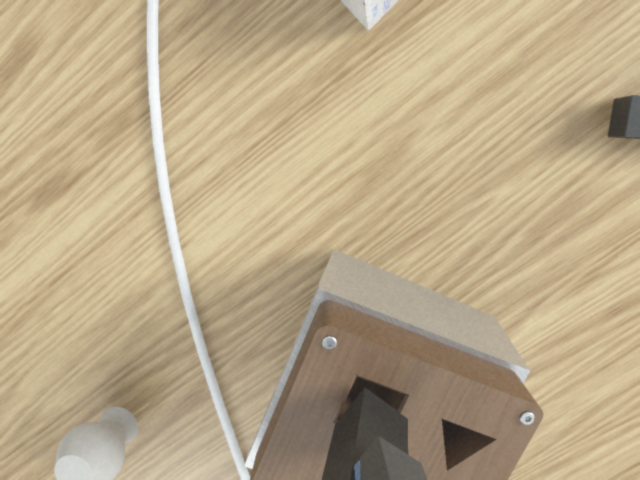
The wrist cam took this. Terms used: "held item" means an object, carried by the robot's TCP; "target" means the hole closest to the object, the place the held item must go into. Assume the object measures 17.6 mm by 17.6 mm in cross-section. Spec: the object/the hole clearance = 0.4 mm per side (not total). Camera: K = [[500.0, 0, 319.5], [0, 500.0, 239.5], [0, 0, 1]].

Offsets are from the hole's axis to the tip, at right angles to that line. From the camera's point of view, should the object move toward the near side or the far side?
Toward the near side.

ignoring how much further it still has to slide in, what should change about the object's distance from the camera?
make it closer

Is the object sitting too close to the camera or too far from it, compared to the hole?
Too far

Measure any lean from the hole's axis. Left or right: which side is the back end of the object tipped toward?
Left

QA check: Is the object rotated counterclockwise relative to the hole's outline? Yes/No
No

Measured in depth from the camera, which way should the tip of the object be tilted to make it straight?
Toward the camera

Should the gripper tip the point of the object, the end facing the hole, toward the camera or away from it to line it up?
Toward the camera
